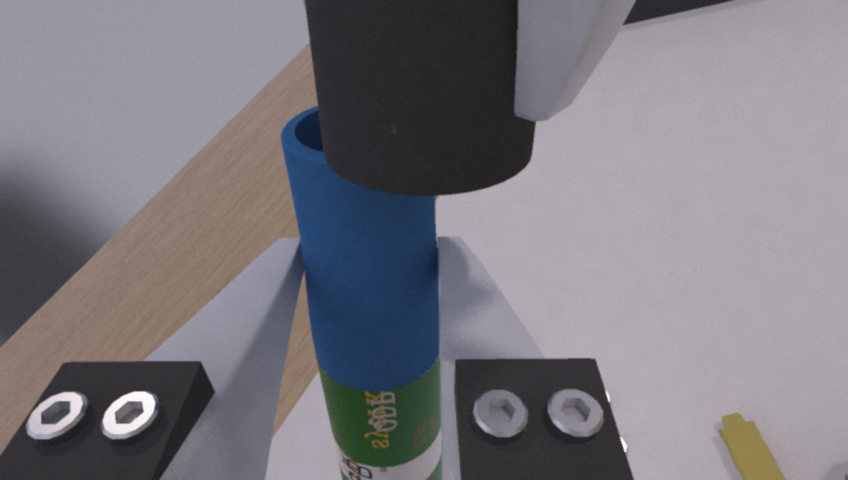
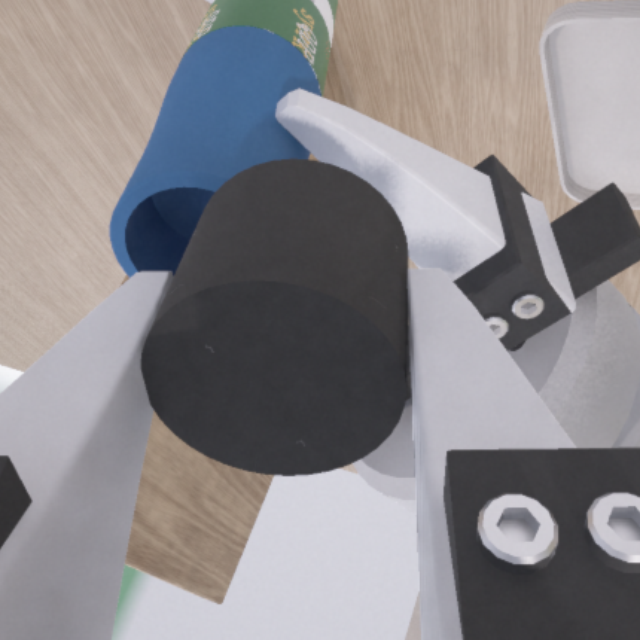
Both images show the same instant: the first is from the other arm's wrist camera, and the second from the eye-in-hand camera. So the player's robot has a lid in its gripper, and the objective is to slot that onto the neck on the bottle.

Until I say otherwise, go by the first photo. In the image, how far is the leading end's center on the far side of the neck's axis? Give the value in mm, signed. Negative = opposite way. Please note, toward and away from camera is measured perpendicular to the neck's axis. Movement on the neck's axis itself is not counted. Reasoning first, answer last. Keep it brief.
The first photo: leading end at x=427, y=147, neck at x=358, y=125
The second photo: leading end at x=303, y=253, neck at x=197, y=248
Let g be the gap along the axis, d the offset away from the first photo's camera, and s the offset to the right in the first photo
s ≈ 11.5 mm
In the first photo it looks -4.2 mm out along the axis: 0.92 g + 0.4 d - 0.03 s = -4.2
In the second photo it looks 15.4 mm across the axis (right is positive): -0.94 d + 0.35 s = 15.4
Solving: g = 1.1 mm, d = -12.1 mm
Answer: -12.1
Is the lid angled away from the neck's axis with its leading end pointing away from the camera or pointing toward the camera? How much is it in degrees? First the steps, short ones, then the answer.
If it were straight, the lid would be seen about 64° from end-on
It's seen about 67° from end-on
Its rear end leans 67 - 64 = 3° away from the camera, so its leading end points toward the camera
Answer: toward, 3°
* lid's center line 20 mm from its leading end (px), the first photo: x=427, y=12
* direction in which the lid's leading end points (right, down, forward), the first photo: [0.01, 0.83, 0.55]
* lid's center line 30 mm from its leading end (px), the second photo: x=273, y=387
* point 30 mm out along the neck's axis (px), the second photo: x=150, y=388
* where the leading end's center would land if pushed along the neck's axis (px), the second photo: x=304, y=249
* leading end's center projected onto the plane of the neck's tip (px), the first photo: x=428, y=153
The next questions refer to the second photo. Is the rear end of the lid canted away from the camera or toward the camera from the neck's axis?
toward
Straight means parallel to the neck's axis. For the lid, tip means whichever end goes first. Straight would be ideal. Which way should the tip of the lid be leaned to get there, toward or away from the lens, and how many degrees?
Toward the lens, 2°
